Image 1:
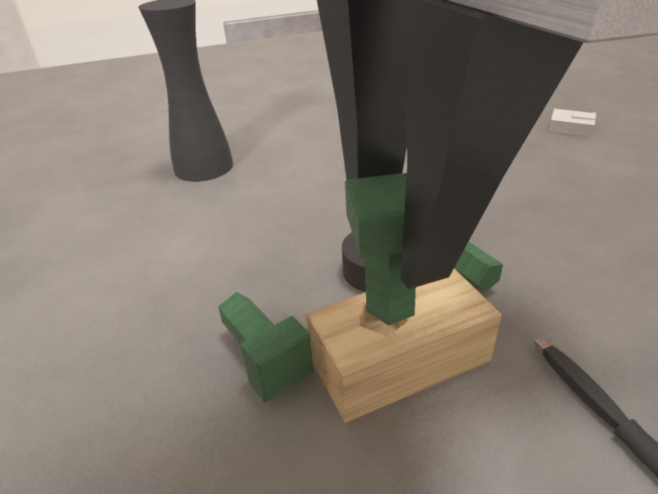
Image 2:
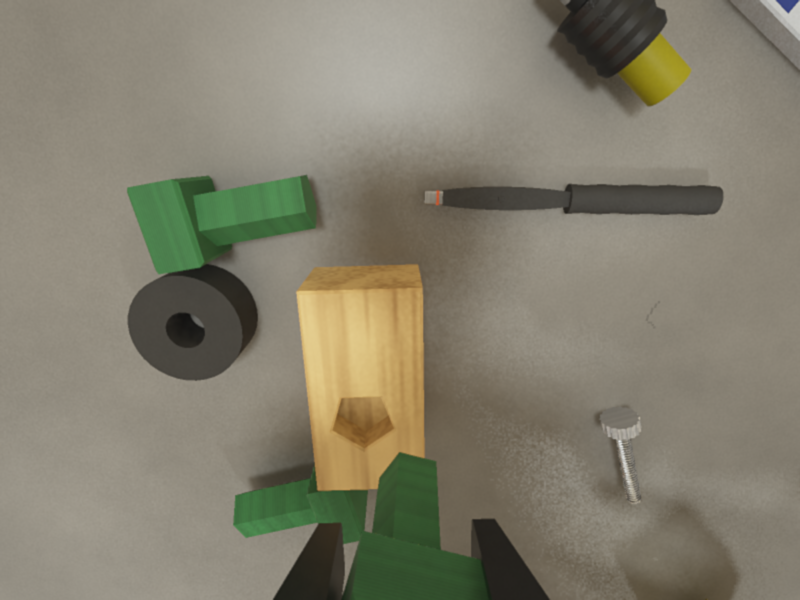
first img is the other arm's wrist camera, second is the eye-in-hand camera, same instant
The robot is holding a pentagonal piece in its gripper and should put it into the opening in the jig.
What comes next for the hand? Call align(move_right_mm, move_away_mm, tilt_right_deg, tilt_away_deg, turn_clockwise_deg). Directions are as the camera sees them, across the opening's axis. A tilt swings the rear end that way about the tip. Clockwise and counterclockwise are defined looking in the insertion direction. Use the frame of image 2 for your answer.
align(-13.1, -3.5, 3, 0, -16)
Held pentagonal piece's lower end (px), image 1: (390, 308)
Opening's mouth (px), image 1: (382, 316)
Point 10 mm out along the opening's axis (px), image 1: (383, 295)
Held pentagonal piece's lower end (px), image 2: (410, 477)
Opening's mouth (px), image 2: (362, 422)
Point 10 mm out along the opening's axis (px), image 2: (359, 445)
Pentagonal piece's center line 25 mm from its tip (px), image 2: (407, 571)
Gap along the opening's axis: 16.9 mm
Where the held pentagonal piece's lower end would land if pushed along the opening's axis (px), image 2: (409, 434)
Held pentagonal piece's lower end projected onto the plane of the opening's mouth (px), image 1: (389, 345)
